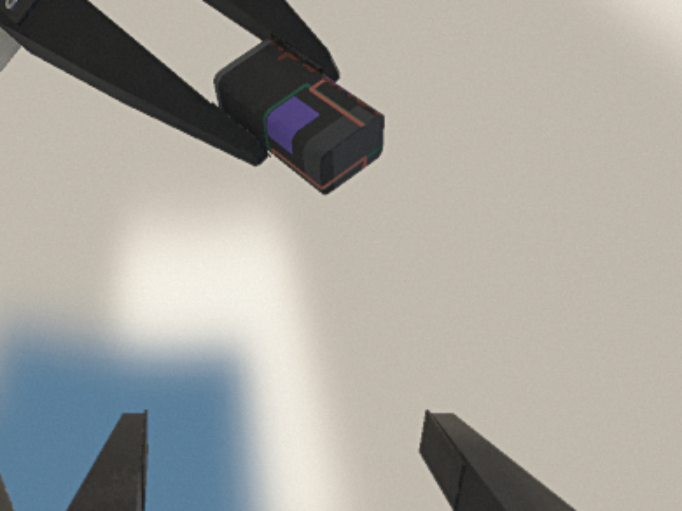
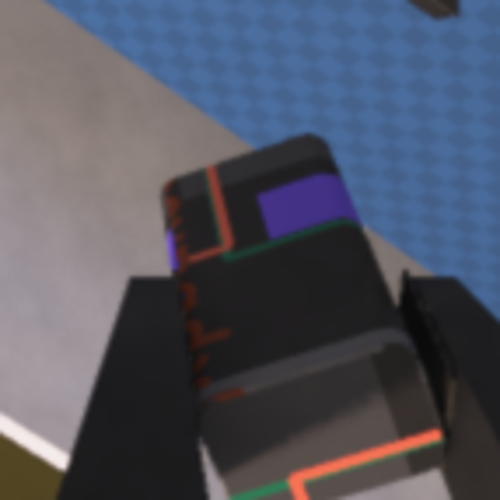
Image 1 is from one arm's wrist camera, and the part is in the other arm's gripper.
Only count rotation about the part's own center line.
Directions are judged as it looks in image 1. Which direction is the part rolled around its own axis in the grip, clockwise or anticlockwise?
clockwise
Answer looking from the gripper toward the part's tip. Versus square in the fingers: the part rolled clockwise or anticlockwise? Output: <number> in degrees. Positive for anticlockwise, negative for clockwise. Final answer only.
21
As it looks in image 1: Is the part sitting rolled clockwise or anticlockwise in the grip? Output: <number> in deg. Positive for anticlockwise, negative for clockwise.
-21
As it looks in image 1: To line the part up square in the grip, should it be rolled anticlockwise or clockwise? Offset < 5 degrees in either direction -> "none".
anticlockwise
